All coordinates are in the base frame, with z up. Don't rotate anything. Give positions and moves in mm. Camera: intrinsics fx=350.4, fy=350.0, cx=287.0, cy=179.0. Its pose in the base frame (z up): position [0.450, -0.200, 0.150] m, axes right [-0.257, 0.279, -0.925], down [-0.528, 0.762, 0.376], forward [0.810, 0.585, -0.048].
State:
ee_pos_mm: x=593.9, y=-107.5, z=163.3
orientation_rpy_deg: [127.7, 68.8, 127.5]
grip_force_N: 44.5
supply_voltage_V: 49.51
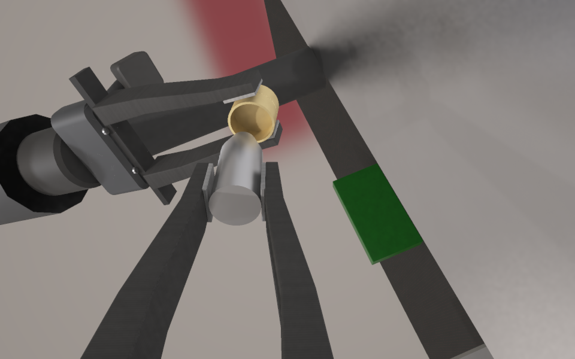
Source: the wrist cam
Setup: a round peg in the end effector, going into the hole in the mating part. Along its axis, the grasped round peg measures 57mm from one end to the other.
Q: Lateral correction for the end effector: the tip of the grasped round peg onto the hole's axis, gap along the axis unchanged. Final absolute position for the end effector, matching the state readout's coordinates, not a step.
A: x=592.5, y=-111.9, z=159.6

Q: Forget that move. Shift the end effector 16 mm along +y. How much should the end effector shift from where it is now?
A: x=0.0, y=16.0, z=0.0
